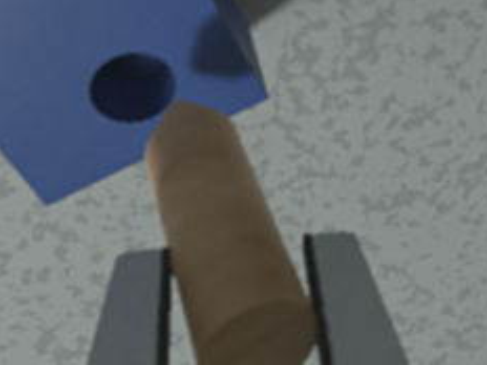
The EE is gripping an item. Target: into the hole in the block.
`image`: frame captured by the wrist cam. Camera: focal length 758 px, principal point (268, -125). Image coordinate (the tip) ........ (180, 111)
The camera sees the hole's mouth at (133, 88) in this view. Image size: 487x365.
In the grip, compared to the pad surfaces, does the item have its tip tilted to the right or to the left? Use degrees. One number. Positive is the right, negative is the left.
-13
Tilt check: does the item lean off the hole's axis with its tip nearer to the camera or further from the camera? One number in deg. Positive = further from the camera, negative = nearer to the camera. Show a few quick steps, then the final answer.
If it were straight, the item would be seen about 40° from end-on
It's seen about 40° from end-on
Its tail end leans 40 - 40 = 0°
Answer: 0
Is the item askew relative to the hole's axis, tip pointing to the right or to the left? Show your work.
Tip at (180, 111)
30 mm back along its center line: (231, 265)
If it were straight, that would be at (198, 274)
The difference has a component of 33.5 px to the right
At about 8.22 px/mm, that's 33.5 / 8.22 = 4.1 mm
Its tail end leans asin(4.1 / 30) = 8° that way, so its tip points to the left
Answer: left
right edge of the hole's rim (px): (176, 83)
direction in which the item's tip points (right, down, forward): [-0.31, -0.36, 0.88]
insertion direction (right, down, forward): [-0.18, -0.38, 0.91]
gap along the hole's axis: 8.0 mm
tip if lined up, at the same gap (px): (134, 121)
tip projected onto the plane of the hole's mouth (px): (176, 79)
